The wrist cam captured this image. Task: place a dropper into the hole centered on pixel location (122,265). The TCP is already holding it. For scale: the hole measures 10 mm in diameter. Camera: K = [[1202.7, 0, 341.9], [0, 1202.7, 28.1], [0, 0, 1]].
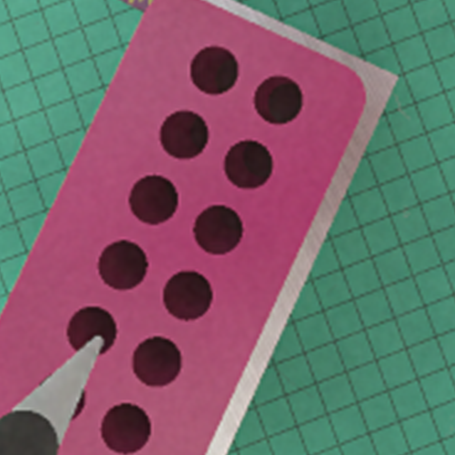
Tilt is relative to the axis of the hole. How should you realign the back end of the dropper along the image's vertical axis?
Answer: Tilt it up

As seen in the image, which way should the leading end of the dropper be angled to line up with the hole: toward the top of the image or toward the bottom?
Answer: bottom

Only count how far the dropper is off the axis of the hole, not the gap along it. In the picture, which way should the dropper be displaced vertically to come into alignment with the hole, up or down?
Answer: Up
